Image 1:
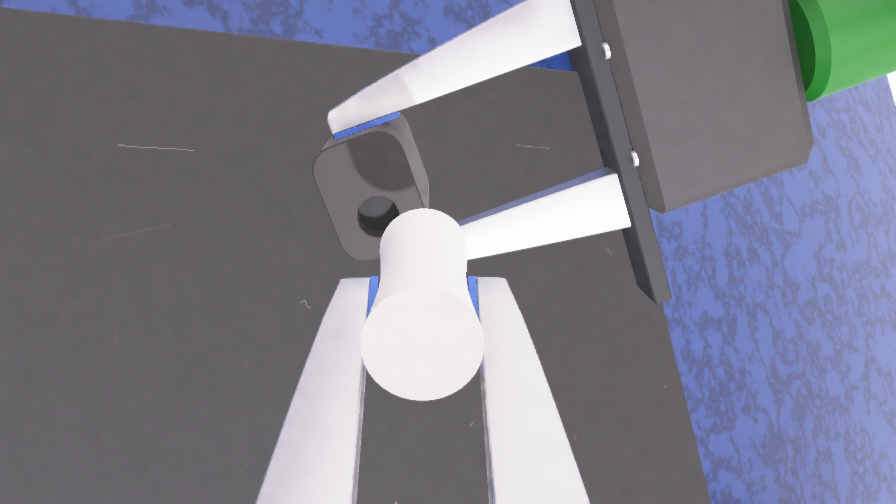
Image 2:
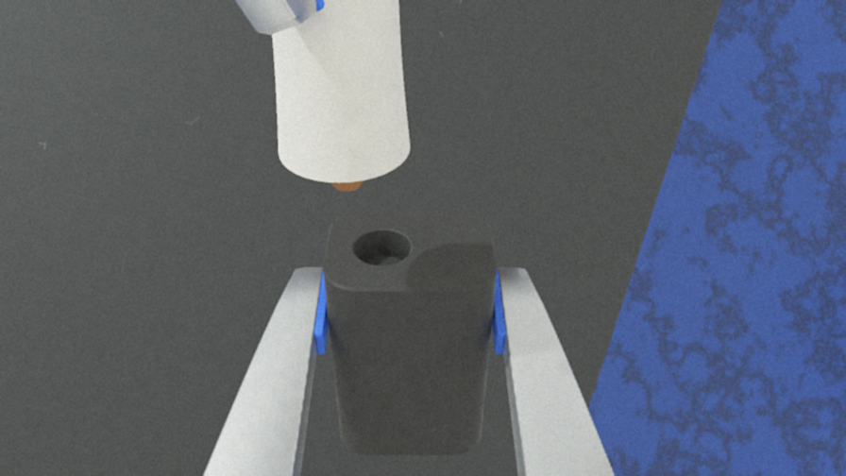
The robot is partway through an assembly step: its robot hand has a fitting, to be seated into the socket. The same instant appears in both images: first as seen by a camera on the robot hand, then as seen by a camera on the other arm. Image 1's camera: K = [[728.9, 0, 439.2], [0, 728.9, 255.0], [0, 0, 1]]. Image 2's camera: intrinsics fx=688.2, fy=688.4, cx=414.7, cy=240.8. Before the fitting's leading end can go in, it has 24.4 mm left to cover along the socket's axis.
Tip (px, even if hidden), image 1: x=423, y=242
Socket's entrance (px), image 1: x=378, y=217
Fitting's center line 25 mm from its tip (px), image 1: x=423, y=273
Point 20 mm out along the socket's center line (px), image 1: x=373, y=235
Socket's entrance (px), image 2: x=382, y=246
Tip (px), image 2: x=347, y=184
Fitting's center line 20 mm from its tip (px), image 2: x=340, y=82
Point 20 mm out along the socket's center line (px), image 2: x=379, y=168
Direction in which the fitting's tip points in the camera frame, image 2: [0.00, 0.79, 0.61]
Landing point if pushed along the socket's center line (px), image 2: x=354, y=285
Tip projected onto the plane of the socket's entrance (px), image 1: x=424, y=219
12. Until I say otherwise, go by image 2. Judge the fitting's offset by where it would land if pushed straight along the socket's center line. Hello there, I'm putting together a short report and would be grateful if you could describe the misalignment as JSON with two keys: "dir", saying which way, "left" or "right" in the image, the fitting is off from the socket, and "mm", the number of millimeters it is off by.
{"dir": "left", "mm": 6.2}
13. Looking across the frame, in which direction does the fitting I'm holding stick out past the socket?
To the left.
